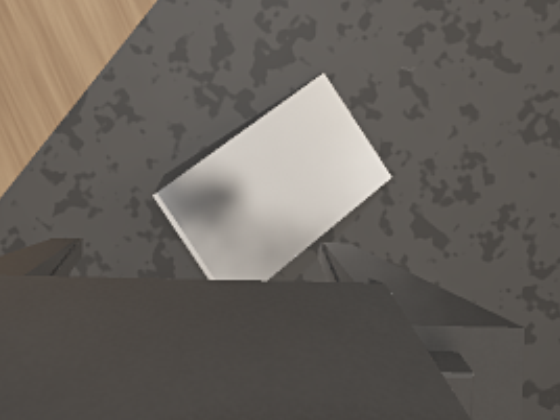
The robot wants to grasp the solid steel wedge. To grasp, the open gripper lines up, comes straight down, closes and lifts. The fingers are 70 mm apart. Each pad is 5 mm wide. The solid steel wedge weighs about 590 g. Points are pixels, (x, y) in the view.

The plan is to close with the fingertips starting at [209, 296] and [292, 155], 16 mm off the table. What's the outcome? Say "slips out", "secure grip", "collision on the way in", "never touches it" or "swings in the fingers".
slips out
